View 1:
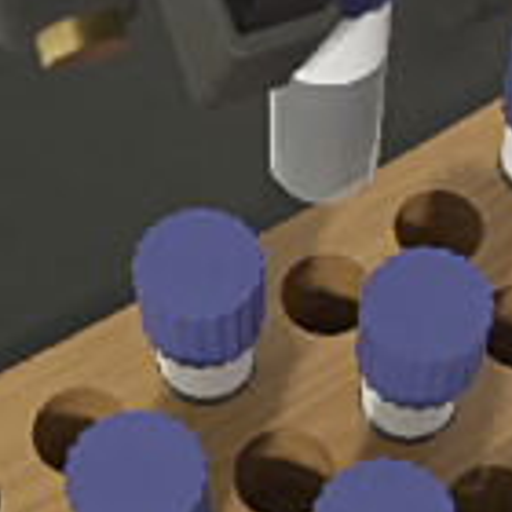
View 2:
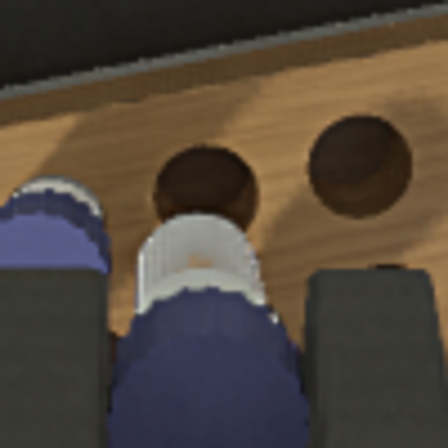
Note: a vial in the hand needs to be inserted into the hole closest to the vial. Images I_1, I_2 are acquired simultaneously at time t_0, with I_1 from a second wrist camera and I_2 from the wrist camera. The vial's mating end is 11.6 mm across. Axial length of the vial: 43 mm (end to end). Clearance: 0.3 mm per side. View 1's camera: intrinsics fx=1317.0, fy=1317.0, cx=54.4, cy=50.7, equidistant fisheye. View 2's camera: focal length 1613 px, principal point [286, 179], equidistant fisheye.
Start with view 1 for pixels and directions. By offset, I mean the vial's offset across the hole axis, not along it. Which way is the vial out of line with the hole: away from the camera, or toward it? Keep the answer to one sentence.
It is out of line toward the camera.

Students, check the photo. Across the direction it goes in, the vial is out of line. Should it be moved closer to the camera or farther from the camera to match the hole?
Farther

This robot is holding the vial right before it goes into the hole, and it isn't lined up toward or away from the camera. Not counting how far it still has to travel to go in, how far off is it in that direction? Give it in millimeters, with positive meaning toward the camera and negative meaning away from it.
+1.1 mm

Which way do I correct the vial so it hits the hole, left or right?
right

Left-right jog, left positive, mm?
-1.2 mm
